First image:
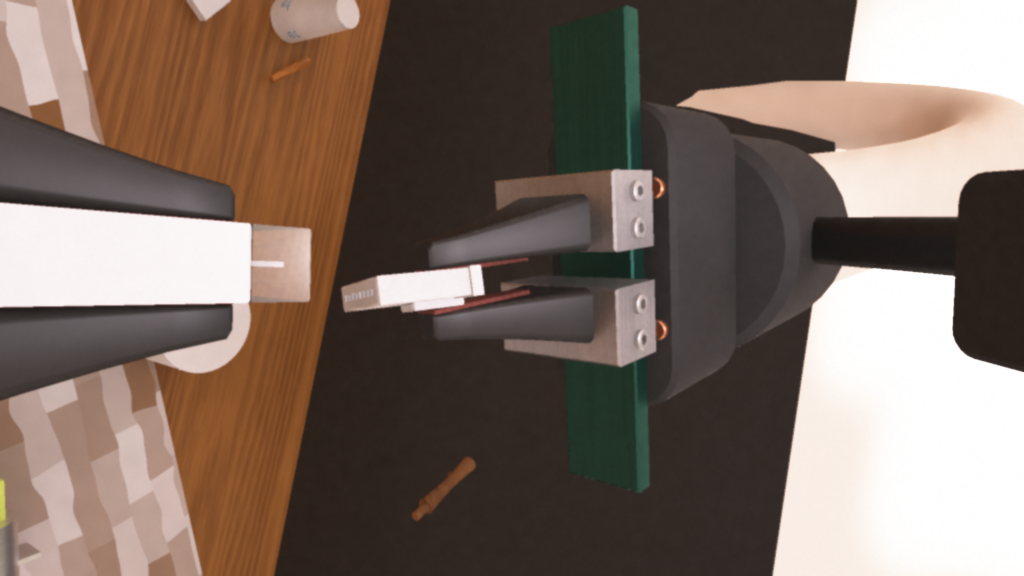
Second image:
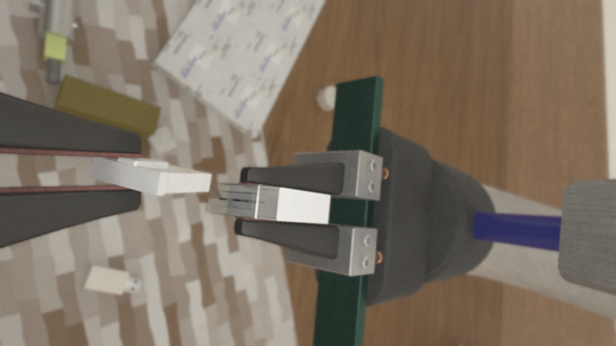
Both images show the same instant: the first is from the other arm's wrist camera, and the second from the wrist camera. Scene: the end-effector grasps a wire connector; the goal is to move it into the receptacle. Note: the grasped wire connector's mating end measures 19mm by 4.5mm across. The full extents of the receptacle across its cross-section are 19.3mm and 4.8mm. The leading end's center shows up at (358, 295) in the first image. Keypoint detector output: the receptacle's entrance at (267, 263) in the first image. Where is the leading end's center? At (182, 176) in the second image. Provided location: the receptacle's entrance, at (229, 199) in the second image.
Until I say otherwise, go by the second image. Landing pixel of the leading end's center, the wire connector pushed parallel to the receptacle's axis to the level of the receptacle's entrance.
(231, 183)
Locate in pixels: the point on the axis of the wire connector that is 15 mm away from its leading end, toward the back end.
(135, 175)
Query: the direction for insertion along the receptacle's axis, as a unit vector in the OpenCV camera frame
[0.65, 0.13, 0.75]
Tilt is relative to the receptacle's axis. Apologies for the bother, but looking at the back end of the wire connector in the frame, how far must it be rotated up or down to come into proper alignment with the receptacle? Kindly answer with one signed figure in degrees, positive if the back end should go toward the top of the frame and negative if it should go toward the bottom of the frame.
+6°
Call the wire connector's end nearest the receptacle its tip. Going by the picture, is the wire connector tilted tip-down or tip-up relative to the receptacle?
tip-up
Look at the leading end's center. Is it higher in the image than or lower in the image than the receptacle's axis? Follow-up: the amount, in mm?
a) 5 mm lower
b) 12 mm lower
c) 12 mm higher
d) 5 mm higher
d
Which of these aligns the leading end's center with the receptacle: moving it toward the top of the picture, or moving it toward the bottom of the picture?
Down
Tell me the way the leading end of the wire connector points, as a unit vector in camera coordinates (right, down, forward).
[0.40, 0.01, 0.92]
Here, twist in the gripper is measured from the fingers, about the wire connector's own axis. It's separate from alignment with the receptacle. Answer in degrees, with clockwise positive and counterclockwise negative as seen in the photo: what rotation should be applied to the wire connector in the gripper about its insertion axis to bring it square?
-10°
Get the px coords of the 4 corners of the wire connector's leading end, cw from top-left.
(156, 161), (212, 174), (209, 191), (154, 178)
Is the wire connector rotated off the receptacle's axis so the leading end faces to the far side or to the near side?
Far side
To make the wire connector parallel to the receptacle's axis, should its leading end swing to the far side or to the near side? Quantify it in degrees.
Near side, 18 degrees
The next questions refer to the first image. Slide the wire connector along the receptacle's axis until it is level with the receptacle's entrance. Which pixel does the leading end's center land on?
(265, 296)
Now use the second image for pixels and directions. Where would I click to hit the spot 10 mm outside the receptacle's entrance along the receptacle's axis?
(200, 196)
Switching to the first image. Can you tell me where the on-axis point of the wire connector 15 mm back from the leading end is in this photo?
(439, 286)
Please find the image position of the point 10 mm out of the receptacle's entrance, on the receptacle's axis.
(327, 265)
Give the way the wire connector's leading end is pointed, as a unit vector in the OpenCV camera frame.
[-0.85, 0.10, -0.52]
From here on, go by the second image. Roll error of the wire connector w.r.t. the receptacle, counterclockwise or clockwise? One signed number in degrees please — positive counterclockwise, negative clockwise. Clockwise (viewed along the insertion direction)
-8
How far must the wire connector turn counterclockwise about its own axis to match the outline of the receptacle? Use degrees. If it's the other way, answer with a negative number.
8
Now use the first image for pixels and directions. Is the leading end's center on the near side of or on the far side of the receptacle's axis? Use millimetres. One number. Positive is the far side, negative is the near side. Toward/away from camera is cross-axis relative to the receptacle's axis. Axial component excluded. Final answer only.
0
